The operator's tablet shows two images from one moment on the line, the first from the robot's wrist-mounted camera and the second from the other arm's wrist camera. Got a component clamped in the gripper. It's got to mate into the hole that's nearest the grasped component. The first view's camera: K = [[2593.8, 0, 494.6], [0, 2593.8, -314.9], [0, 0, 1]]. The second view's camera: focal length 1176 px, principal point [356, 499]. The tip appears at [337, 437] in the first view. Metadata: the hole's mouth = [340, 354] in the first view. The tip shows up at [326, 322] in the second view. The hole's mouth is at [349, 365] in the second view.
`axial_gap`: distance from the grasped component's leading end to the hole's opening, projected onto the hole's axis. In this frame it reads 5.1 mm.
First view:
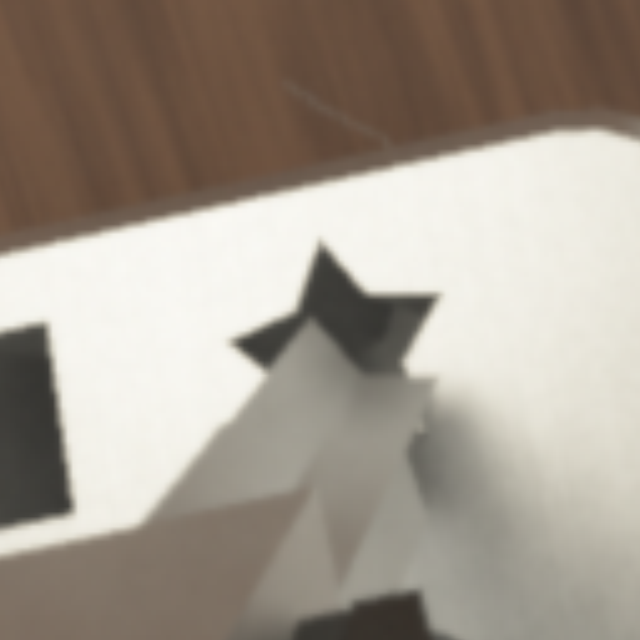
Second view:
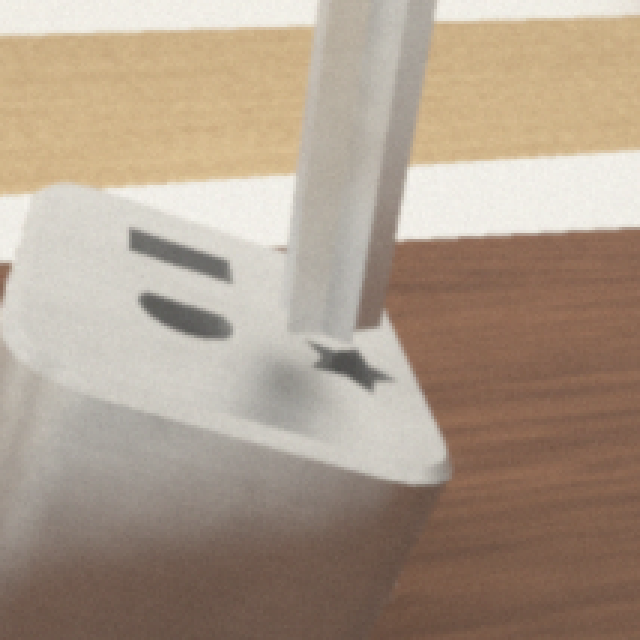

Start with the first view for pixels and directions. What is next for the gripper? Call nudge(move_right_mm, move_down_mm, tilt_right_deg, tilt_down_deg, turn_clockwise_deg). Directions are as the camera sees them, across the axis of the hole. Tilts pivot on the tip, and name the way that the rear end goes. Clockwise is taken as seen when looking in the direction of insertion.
nudge(-0.8, -5.6, -2, -14, 0)
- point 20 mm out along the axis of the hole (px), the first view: [282, 337]
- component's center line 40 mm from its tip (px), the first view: [231, 615]
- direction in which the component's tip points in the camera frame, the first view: [0.07, 0.06, 1.00]
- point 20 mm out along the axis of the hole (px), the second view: [403, 242]
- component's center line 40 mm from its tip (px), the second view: [370, 30]
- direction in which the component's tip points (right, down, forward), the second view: [-0.15, 0.85, 0.50]
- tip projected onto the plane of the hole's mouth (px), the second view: [313, 353]
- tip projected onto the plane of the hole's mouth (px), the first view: [350, 439]
